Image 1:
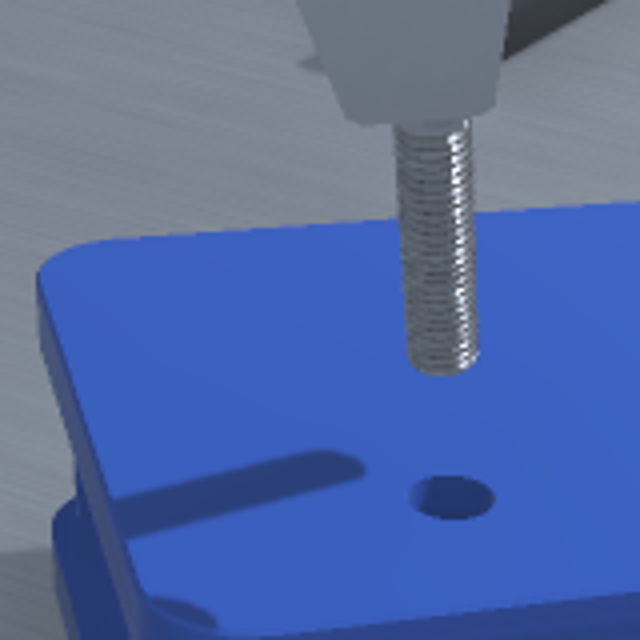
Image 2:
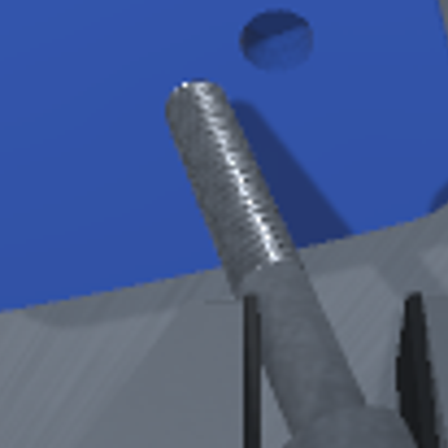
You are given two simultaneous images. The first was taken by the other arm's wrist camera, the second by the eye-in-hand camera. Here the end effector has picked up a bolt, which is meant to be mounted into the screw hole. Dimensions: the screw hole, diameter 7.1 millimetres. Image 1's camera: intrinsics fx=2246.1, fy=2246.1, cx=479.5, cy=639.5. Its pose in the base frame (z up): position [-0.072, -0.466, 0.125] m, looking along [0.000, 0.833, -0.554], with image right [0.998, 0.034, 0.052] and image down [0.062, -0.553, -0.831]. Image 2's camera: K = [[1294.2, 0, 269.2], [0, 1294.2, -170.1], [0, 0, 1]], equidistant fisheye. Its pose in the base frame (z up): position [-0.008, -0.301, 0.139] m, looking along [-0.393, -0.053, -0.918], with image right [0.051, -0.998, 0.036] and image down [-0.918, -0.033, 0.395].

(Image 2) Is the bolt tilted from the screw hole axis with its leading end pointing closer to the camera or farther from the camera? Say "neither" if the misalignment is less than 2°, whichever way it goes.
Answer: Closer

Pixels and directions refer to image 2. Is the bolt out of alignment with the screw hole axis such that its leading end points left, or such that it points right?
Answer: Left

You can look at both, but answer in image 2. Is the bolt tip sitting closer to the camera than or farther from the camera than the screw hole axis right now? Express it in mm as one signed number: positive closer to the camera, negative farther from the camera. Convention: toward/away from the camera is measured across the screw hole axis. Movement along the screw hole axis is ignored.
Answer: -1.0

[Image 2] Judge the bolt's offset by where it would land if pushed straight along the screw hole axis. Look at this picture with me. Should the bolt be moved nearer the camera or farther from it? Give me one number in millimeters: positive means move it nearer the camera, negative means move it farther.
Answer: +1.0 mm

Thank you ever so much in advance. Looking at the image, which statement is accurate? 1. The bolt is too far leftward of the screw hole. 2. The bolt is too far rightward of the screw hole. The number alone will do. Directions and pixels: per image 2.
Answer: 1

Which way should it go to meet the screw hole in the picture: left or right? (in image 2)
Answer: Right
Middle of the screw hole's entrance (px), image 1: [451, 497]
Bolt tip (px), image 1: [442, 354]
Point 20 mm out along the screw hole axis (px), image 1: [462, 267]
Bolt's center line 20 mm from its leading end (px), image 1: [433, 151]
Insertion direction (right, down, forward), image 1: [-0.05, 0.83, 0.55]
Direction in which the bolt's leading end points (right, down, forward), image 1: [0.02, 0.66, 0.75]
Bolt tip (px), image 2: [194, 104]
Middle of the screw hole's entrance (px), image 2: [277, 41]
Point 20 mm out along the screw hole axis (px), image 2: [286, 170]
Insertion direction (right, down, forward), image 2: [-0.04, -0.39, 0.92]
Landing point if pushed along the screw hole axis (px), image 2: [196, 51]
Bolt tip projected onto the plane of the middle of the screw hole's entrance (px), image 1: [438, 449]
